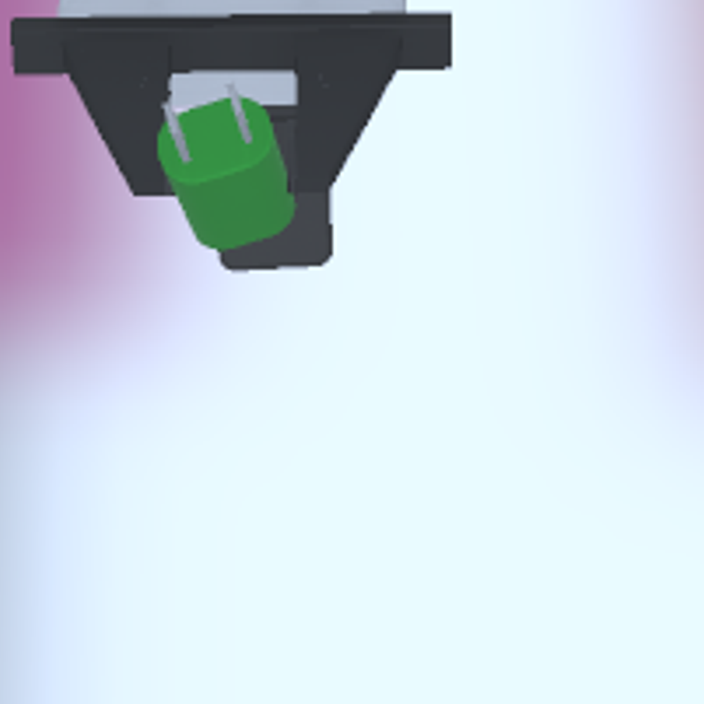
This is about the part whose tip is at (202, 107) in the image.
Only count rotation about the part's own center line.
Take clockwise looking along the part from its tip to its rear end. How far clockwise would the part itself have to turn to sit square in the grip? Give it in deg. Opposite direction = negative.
16
